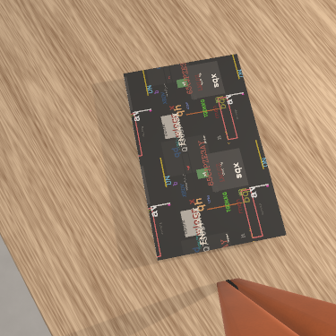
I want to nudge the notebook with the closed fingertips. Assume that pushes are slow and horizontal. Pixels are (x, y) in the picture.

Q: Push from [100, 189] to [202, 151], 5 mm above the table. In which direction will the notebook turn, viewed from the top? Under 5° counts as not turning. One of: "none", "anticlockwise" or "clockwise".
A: none
